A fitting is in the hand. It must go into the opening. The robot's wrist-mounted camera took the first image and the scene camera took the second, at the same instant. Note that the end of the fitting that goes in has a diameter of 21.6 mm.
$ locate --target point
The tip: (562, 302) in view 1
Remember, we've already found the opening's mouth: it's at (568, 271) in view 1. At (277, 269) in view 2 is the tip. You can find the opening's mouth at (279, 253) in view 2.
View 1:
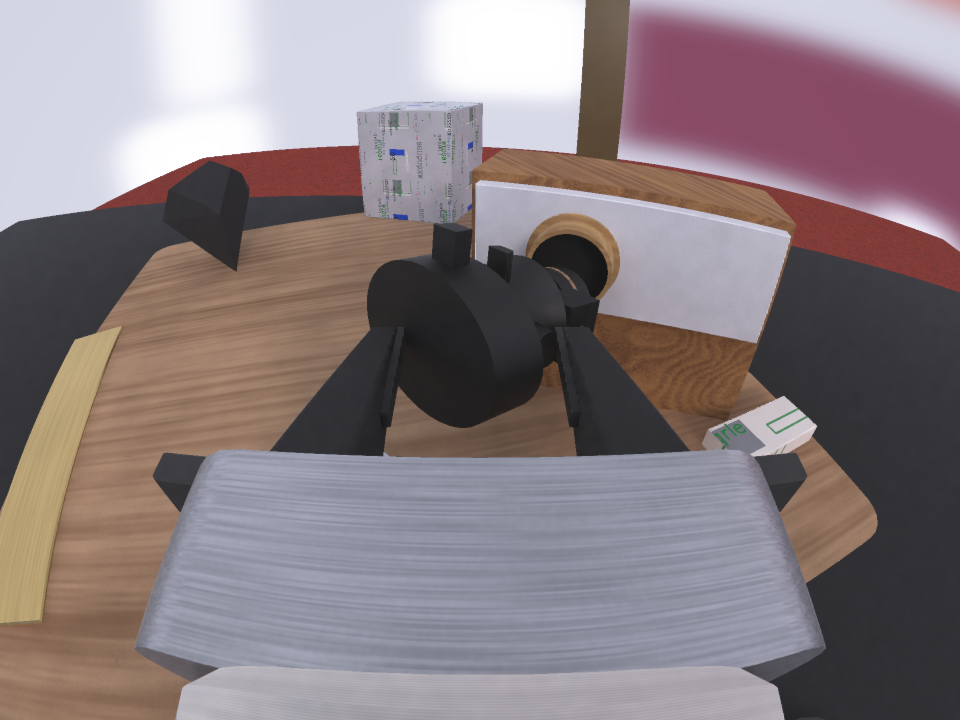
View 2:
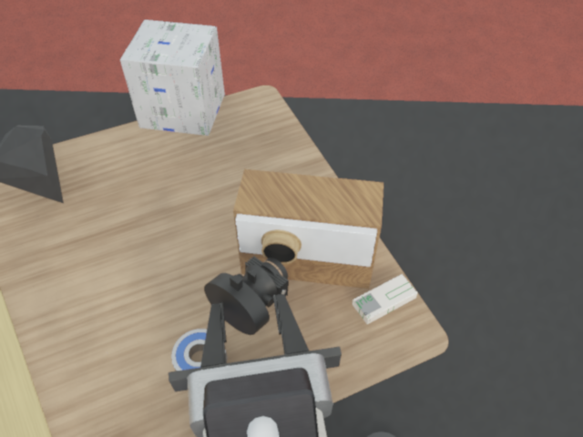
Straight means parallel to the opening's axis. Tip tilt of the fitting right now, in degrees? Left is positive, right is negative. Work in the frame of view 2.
-34°
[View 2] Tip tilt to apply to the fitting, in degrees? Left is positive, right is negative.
+34°
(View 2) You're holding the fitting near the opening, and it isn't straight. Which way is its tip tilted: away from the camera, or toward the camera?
away
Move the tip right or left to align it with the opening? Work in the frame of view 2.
Left
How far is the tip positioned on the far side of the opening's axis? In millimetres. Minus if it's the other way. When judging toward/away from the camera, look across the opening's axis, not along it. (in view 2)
+4.8
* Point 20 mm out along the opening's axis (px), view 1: (558, 301)
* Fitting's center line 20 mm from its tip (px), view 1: (513, 315)
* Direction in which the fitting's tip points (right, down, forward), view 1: [0.76, -0.26, 0.60]
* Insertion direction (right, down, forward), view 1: [0.29, -0.56, 0.77]
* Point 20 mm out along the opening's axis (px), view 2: (275, 275)
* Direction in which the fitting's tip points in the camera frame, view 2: [0.65, -0.49, 0.58]
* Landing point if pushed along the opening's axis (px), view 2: (279, 257)
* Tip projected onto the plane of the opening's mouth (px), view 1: (568, 285)
